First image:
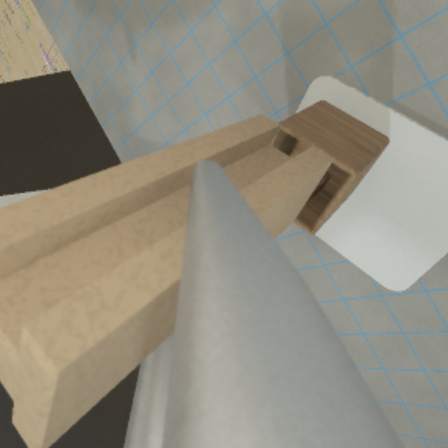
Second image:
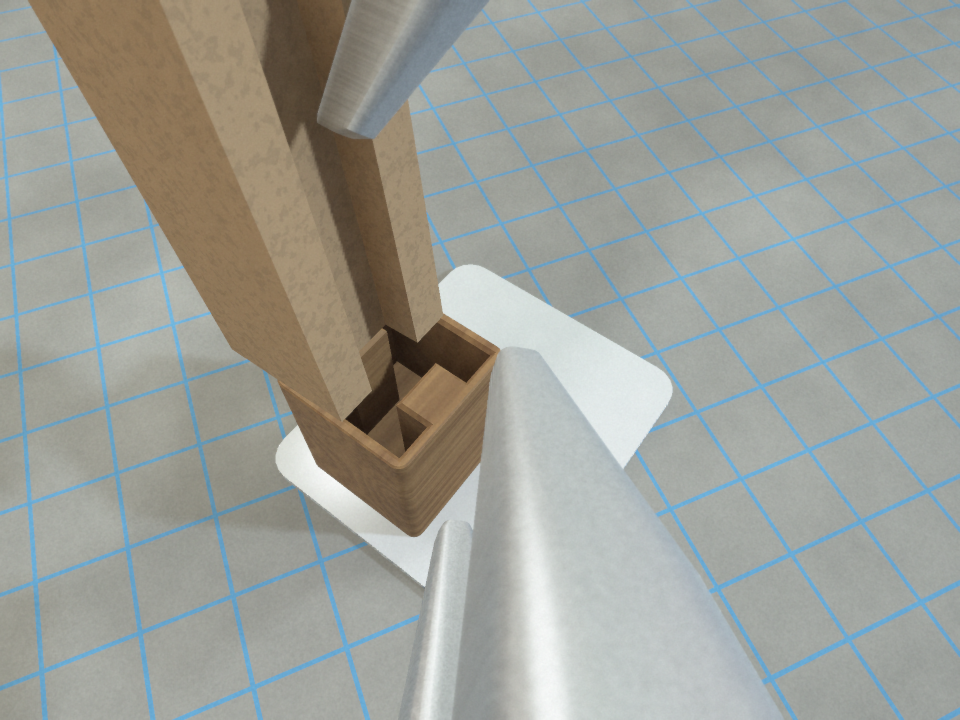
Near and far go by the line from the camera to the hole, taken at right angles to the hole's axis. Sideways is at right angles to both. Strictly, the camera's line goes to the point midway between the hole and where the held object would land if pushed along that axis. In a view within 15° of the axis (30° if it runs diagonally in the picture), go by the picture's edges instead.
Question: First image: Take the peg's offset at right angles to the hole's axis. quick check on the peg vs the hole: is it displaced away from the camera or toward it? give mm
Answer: toward the camera, 6 mm
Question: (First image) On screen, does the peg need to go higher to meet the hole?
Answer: No
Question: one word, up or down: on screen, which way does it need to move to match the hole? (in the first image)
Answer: down
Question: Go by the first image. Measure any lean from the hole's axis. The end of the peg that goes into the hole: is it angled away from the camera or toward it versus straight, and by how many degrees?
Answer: Away from the camera, 5.1°
